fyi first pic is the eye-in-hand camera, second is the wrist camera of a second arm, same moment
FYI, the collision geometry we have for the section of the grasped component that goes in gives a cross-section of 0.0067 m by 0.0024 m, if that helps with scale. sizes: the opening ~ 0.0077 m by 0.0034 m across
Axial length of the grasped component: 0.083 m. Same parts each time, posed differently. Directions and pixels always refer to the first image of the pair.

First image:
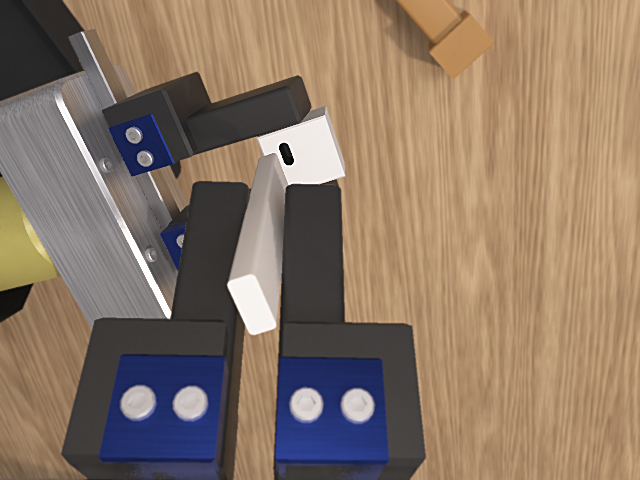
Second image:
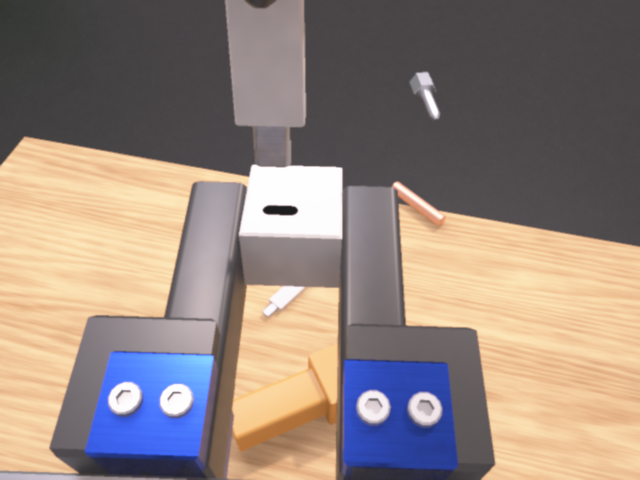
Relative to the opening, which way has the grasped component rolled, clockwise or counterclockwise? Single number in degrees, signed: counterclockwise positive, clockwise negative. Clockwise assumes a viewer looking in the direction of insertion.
0

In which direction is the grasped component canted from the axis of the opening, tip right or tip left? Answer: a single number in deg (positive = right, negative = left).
-3
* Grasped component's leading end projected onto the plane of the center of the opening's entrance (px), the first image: [280, 153]

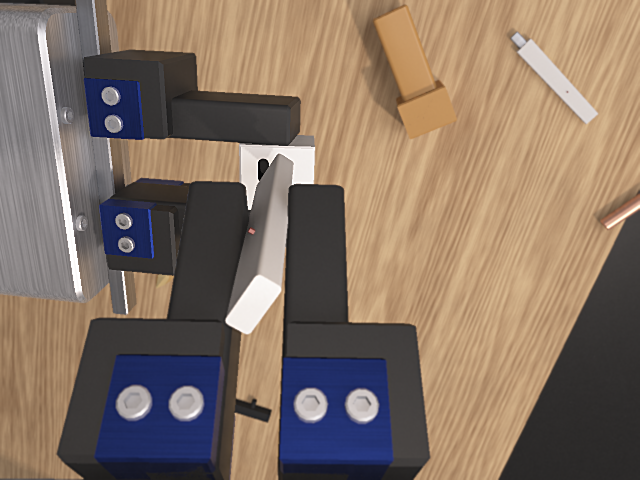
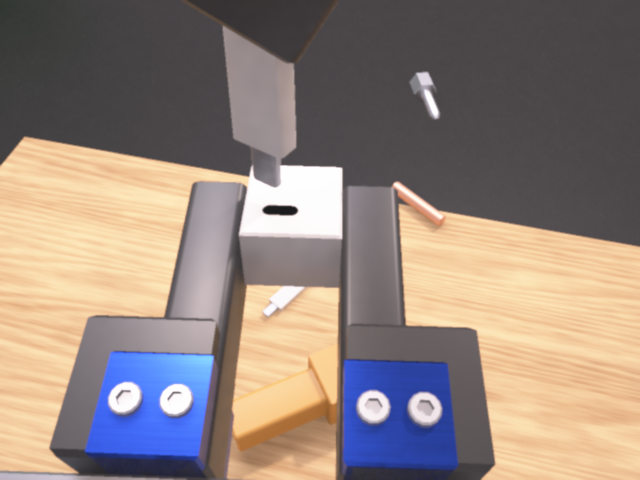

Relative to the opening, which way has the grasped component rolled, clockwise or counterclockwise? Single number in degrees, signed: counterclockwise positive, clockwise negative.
-32

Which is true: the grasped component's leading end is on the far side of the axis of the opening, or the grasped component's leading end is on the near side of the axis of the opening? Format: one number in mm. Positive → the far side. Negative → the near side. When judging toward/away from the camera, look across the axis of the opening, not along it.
-3.7

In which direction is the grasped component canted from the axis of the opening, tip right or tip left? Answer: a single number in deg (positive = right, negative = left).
0
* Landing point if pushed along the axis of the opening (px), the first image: [277, 161]

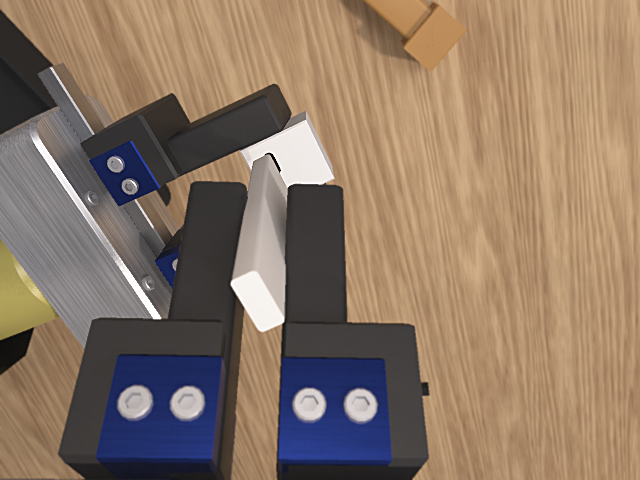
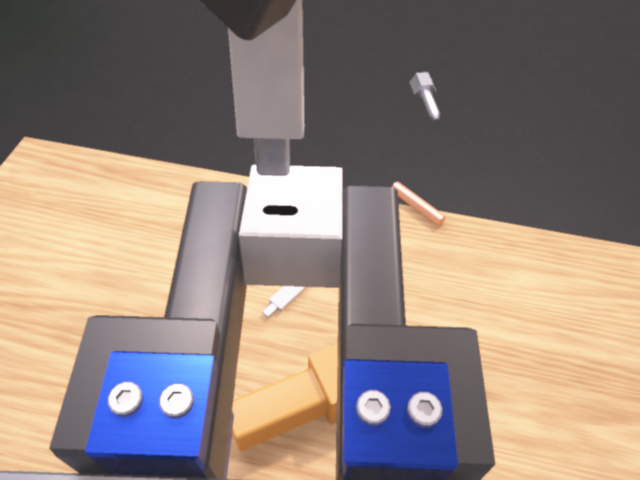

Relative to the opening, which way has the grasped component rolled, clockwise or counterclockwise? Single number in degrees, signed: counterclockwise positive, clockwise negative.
0

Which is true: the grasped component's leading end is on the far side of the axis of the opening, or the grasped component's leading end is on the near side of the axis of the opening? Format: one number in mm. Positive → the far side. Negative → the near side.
-1.5

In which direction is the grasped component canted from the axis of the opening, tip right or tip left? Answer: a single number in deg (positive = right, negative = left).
-1
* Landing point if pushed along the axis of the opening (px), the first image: [273, 159]

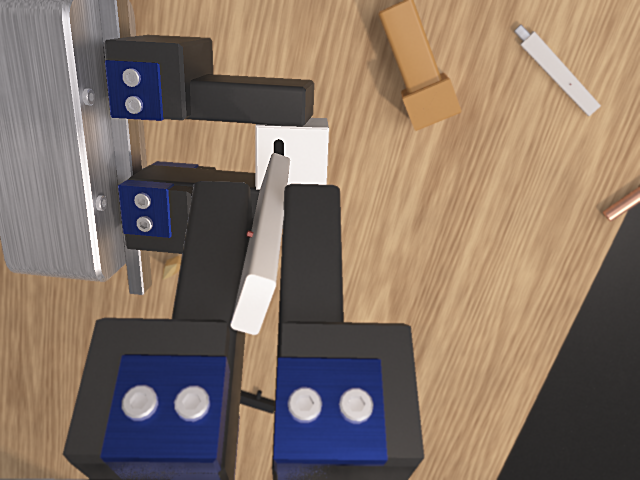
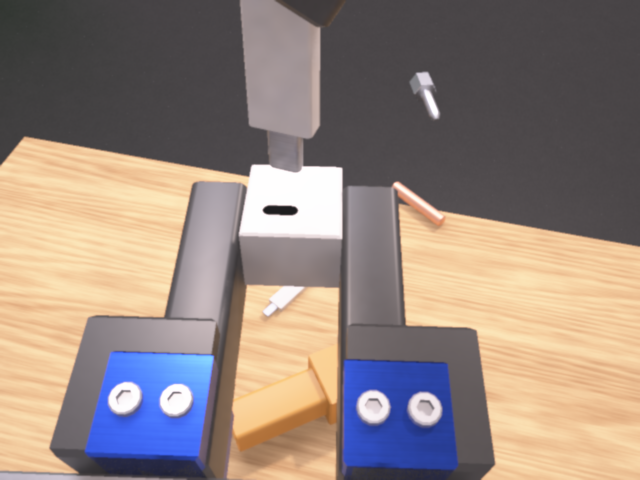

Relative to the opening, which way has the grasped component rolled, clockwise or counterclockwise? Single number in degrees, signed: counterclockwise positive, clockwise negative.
-17

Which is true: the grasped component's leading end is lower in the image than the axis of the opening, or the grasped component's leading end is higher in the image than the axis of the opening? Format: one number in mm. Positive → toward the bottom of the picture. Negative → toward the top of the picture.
1.5

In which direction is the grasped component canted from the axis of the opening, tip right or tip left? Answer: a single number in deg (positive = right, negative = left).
0
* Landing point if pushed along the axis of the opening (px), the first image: [278, 155]

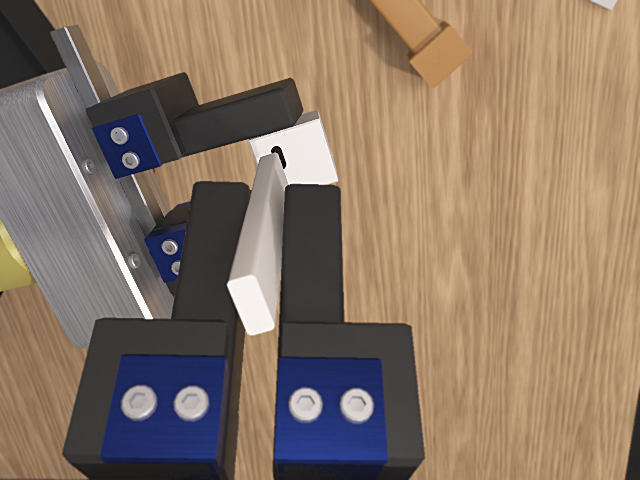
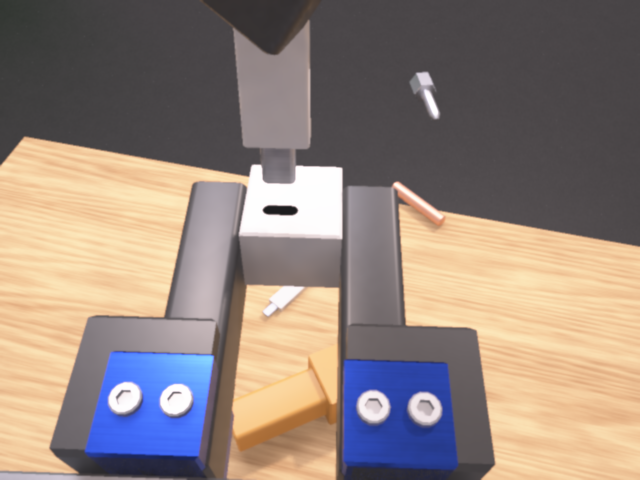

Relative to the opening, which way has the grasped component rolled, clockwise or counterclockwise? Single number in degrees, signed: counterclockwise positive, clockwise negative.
0

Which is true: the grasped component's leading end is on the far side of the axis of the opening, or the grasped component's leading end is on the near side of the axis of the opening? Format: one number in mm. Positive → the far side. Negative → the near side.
0.2

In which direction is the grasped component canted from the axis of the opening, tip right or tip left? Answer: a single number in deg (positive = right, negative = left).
0
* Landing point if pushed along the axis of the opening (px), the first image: [278, 158]
